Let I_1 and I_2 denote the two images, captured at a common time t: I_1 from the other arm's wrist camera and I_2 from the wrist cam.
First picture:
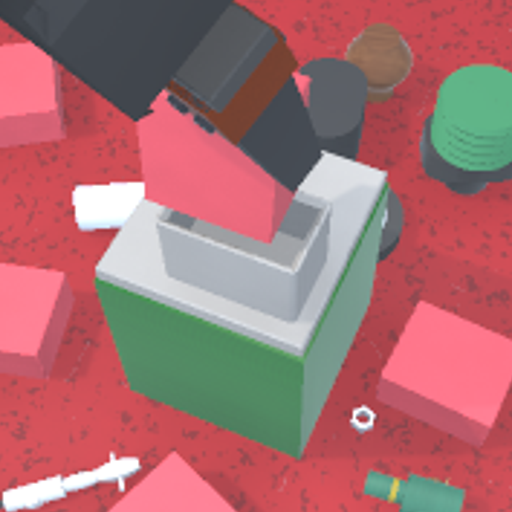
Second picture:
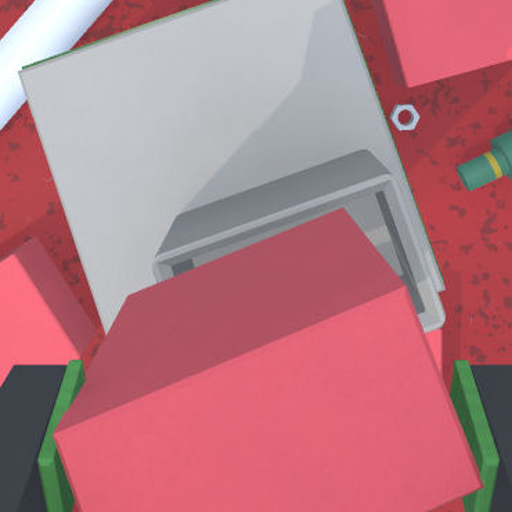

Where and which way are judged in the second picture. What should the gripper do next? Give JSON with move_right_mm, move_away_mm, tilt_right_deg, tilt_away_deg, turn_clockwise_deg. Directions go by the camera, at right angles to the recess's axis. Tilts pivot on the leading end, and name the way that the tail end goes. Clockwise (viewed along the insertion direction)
{"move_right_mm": 7.8, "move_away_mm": -1.8, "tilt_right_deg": -2, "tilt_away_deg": 3, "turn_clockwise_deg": 2}
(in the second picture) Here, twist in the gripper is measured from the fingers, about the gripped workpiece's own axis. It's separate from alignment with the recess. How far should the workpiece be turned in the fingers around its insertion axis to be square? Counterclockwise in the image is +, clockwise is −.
-21°
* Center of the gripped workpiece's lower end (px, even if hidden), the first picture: (222, 196)
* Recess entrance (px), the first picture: (244, 211)
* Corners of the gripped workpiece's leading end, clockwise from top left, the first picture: (178, 151), (295, 192), (269, 243), (148, 199)
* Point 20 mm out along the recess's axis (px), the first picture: (241, 173)
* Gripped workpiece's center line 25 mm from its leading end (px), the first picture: (222, 145)
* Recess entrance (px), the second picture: (298, 292)
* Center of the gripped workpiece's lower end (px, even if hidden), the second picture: (259, 310)
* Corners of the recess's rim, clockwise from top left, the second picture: (169, 269), (384, 192), (428, 315), (211, 393)
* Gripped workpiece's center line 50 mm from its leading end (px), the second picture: (269, 450)
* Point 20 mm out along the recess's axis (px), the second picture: (304, 335)
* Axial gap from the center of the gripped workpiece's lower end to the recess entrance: 3.6 mm
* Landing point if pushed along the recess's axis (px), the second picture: (259, 303)
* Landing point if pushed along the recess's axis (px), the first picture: (223, 202)
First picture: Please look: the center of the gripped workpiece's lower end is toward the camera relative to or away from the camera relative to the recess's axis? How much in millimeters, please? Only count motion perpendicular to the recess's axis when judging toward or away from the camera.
Away, 4.2 mm
